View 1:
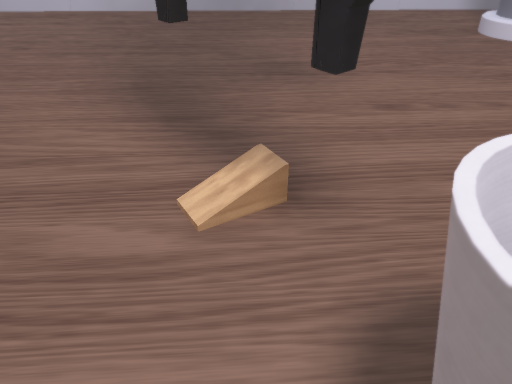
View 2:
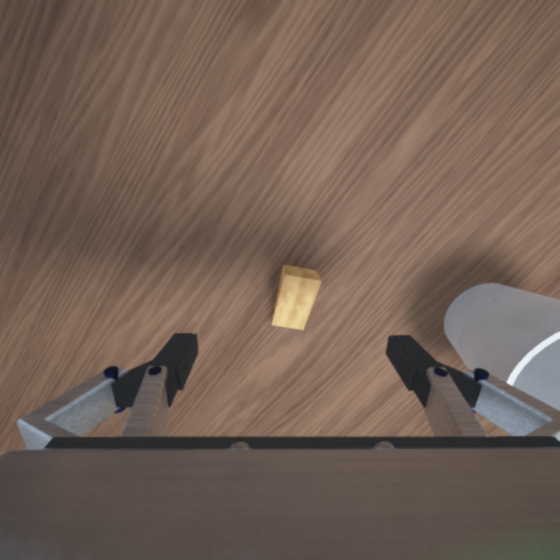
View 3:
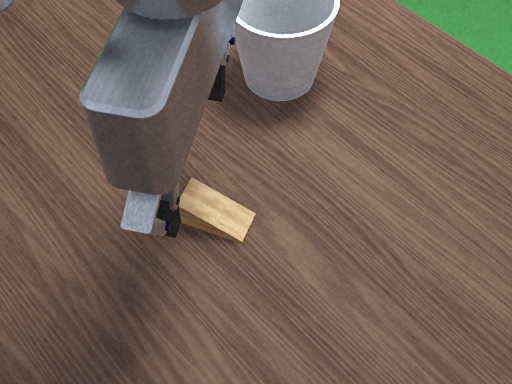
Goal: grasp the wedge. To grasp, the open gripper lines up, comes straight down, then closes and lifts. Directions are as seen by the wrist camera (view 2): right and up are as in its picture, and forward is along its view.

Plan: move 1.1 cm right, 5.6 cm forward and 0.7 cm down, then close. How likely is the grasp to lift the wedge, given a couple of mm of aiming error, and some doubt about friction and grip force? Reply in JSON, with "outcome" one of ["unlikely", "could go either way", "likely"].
{"outcome": "unlikely"}

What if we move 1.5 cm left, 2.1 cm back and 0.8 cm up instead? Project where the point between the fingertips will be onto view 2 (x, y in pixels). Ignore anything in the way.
(257, 334)

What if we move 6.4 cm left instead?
(154, 343)

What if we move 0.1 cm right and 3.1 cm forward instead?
(292, 331)

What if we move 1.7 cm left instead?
(255, 343)

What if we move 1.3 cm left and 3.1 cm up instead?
(264, 276)

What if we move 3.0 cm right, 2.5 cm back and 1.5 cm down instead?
(376, 398)

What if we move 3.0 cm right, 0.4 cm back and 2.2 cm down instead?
(359, 394)

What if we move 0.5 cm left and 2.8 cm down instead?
(282, 403)
